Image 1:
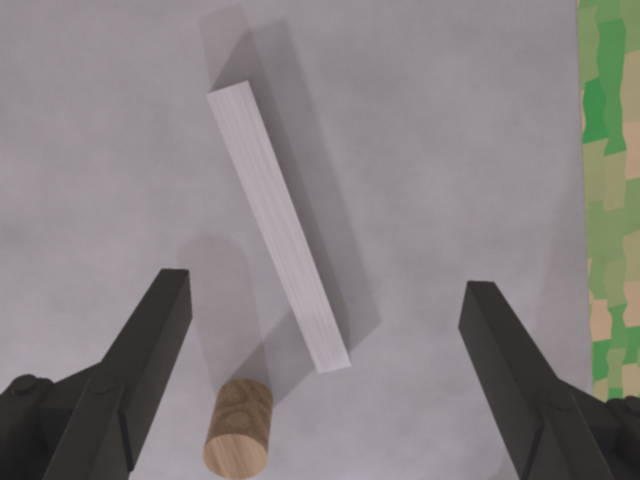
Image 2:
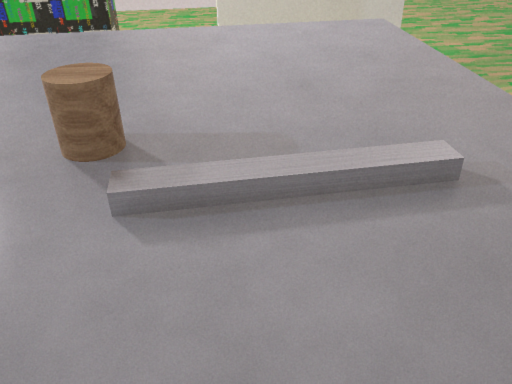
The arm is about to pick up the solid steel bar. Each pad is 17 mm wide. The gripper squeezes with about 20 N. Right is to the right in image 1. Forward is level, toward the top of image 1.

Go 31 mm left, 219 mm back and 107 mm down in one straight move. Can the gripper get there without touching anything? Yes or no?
Yes
